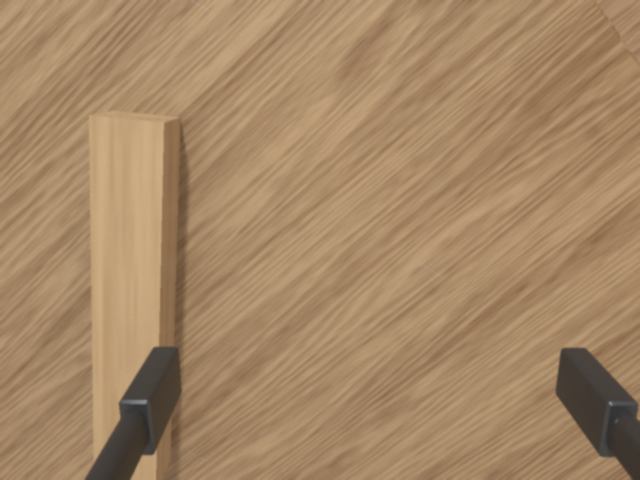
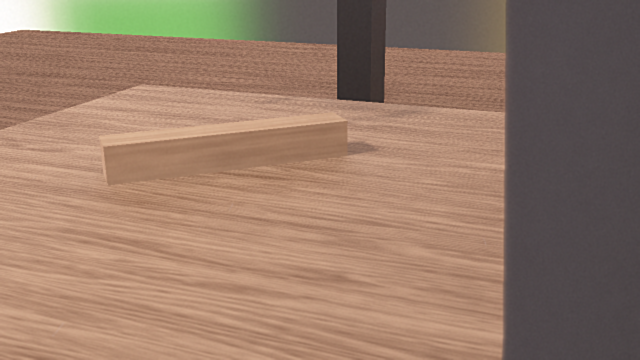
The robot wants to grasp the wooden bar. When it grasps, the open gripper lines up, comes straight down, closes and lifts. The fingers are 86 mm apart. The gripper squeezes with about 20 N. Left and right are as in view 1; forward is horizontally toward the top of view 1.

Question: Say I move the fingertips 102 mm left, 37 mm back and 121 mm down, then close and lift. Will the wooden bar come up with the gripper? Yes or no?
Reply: Yes

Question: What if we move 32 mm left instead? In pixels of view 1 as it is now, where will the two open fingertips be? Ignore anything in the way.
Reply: [43, 369] and [418, 370]
